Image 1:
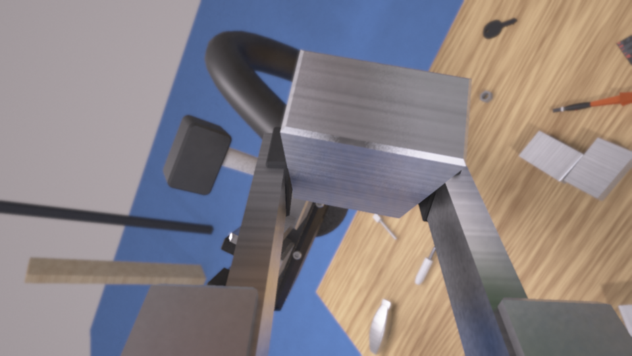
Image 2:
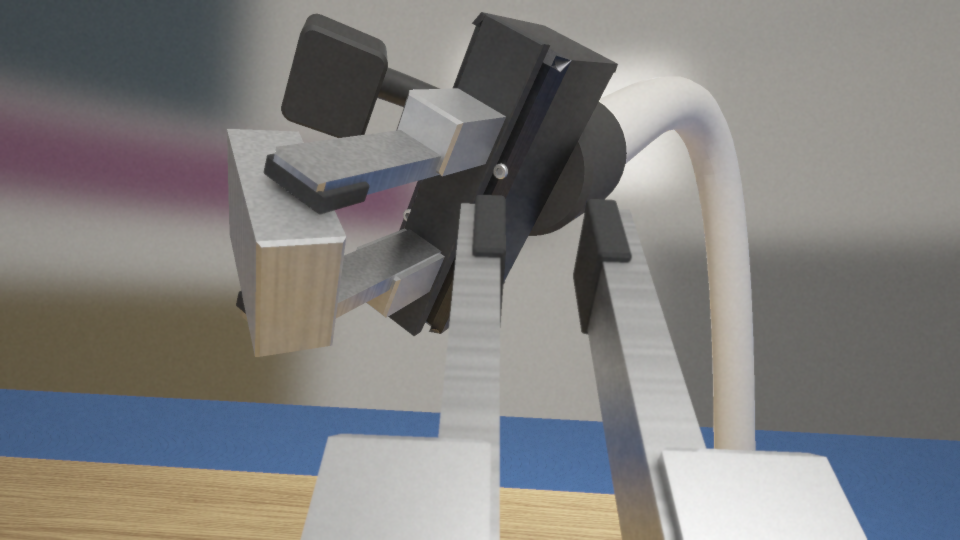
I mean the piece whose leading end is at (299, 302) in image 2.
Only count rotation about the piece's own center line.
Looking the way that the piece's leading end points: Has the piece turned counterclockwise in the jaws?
no
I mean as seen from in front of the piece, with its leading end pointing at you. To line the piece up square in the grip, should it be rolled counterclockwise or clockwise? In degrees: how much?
9° clockwise
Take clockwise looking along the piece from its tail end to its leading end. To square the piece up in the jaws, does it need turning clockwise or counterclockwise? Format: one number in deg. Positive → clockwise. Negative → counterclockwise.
-9
